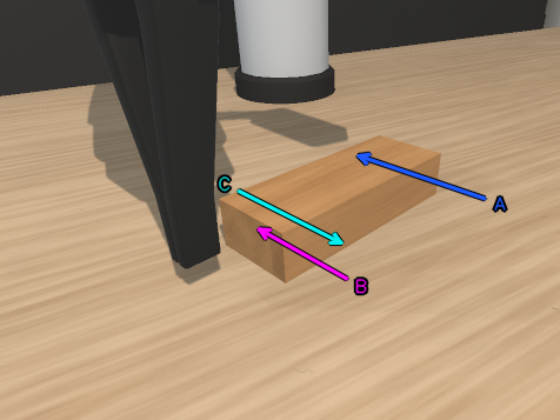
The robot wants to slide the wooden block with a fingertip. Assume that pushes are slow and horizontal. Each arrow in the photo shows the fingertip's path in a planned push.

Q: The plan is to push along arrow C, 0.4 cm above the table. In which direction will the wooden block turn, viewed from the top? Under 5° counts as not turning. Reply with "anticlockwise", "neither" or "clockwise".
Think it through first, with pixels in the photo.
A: The push goes from [239, 191] to [340, 242].
In the photo, it goes mostly right.
The center of mass is at [341, 196]. Projected to the push's height, it's at [340, 209].
The push's line passes below the center of mass.
Pushing right, below the center of mass, turns it counterclockwise.
Answer: anticlockwise
